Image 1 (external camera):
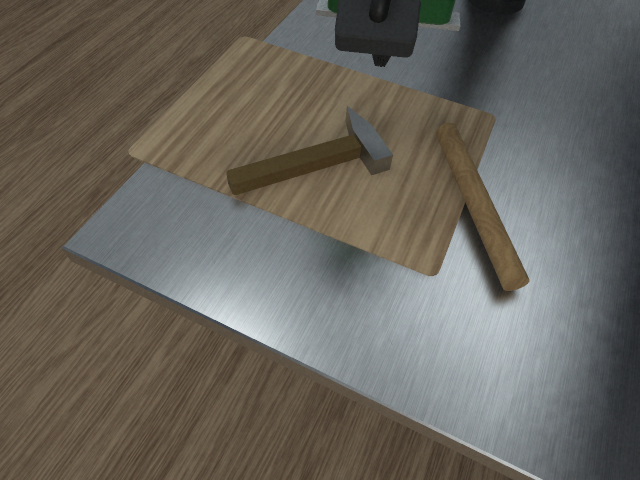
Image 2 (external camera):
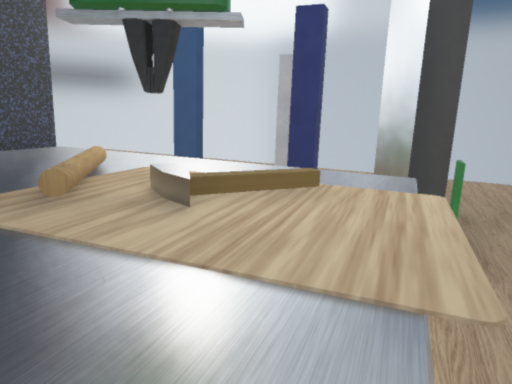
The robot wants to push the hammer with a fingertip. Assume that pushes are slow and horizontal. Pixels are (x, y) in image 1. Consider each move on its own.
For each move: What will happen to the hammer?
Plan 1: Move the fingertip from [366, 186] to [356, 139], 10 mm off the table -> It slides, and turns clockwise by about 20° (seen from above).
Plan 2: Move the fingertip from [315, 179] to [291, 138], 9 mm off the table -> It slides, and turns clockwise by about 40° (seen from above).
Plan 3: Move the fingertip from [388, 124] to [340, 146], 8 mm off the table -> It slides, and turns counterclockwise by about 55° (seen from above).
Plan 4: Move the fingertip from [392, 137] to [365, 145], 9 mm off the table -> It slides along with almost no turn.
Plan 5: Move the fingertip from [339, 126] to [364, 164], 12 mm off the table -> It slides, and turns counterclockwise by about 40° (seen from above).
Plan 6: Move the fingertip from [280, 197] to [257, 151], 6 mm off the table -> It slides, and turns clockwise by about 25° (seen from above).
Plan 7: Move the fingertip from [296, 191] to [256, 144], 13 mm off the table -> It slides, and turns clockwise by about 25° (seen from above).
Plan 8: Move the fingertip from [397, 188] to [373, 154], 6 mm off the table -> It slides, and turns counterclockwise by about 10° (seen from above).
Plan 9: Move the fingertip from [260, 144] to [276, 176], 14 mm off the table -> It slides, and turns counterclockwise by about 15° (seen from above).
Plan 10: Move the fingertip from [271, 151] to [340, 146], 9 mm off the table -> It slides, and turns counterclockwise by about 20° (seen from above).
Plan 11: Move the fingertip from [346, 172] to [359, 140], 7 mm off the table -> It slides, and turns clockwise by about 30° (seen from above).
